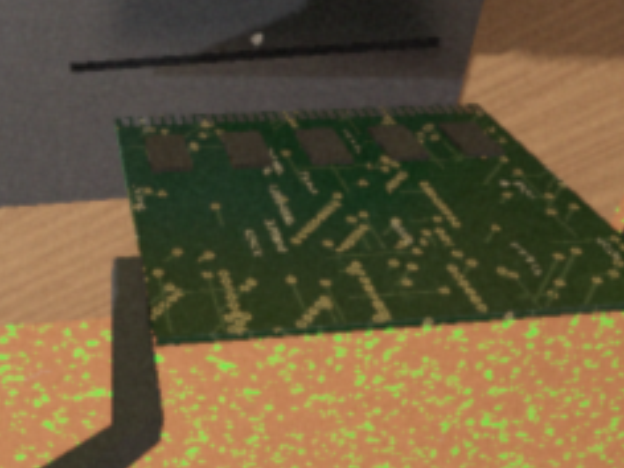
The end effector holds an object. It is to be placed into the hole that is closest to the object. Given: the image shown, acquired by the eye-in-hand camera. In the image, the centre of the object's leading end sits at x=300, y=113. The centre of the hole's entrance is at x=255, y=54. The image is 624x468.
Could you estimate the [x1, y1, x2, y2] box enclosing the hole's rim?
[72, 36, 437, 72]
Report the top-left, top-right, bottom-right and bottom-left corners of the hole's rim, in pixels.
x=72, y=62, x=437, y=36, x=435, y=47, x=73, y=72
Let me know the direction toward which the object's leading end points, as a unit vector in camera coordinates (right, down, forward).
[-0.14, -0.46, 0.88]
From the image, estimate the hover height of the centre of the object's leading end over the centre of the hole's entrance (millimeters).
10.6 mm
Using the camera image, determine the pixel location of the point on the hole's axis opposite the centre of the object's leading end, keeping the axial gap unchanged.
x=264, y=87
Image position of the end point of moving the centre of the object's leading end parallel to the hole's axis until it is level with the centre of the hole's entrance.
x=290, y=80
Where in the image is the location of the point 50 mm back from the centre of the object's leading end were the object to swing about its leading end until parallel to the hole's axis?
x=366, y=326
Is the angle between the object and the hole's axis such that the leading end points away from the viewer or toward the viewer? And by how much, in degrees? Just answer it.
away, 11 degrees
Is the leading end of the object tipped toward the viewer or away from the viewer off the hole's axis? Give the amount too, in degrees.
away, 11 degrees
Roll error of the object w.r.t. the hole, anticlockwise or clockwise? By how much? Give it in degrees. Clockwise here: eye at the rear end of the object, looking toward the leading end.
clockwise, 5 degrees
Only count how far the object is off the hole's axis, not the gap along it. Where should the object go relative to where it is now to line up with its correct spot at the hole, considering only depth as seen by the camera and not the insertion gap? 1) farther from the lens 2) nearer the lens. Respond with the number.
2
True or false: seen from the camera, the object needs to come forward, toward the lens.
True
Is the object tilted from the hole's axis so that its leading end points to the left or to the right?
left
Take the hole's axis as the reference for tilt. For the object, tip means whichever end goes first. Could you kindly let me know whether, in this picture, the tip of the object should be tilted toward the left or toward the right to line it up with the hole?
The tip should be tilted toward the right.
